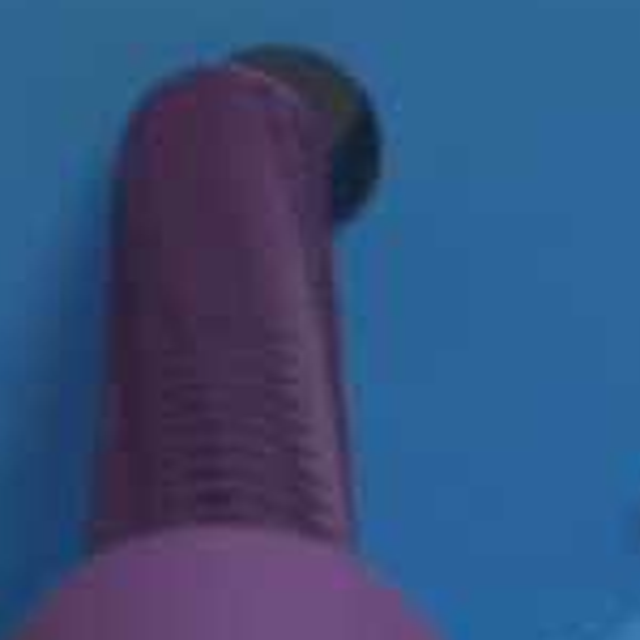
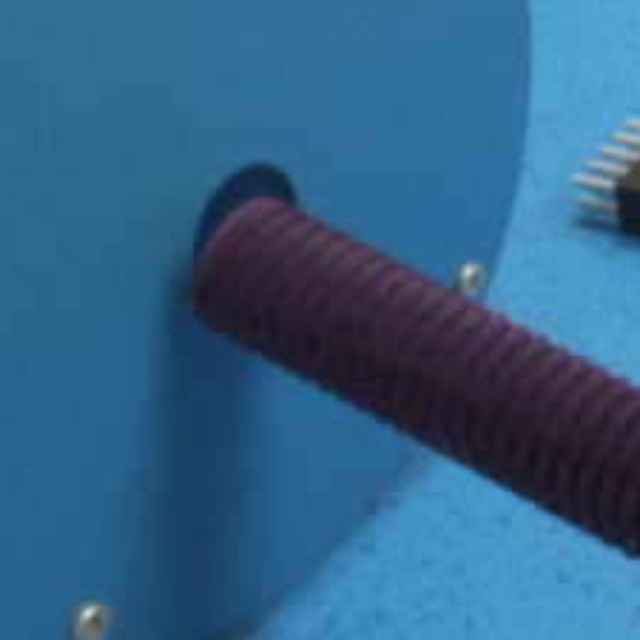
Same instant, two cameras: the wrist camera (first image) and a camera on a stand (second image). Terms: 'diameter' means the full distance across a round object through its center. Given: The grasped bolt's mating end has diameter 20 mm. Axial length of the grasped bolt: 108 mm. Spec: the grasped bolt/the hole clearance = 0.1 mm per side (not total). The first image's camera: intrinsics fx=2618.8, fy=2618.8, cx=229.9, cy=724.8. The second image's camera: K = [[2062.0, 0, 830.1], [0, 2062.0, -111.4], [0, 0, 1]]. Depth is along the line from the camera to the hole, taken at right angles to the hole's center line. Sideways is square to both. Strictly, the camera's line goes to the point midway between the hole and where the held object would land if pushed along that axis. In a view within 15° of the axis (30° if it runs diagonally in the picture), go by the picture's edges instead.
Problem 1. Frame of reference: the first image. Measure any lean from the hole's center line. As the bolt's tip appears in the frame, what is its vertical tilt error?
Tip tilted up
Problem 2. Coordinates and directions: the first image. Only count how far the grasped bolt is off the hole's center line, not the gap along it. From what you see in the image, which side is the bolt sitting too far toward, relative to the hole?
The left
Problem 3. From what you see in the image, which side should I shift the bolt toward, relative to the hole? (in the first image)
The right
